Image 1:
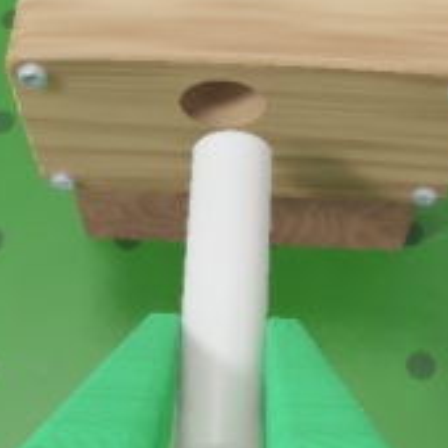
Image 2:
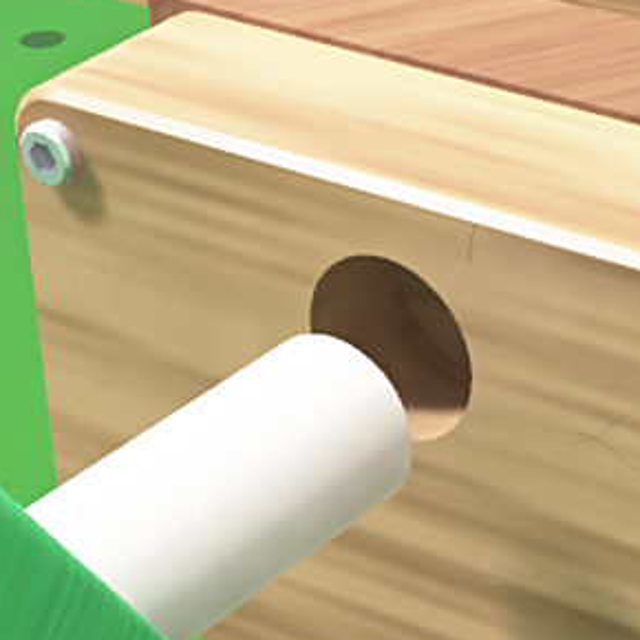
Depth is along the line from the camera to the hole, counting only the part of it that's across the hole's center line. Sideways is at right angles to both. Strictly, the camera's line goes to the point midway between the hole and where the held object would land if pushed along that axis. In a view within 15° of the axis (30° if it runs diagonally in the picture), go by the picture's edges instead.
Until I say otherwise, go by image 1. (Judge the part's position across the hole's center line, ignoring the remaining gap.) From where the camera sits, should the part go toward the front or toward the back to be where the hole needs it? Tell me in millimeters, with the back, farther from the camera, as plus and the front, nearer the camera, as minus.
-1.0 mm
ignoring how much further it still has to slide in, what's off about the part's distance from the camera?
it's too far
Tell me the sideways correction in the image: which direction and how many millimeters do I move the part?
Left, 2.5 mm
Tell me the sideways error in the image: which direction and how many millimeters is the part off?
Right, 2.5 mm
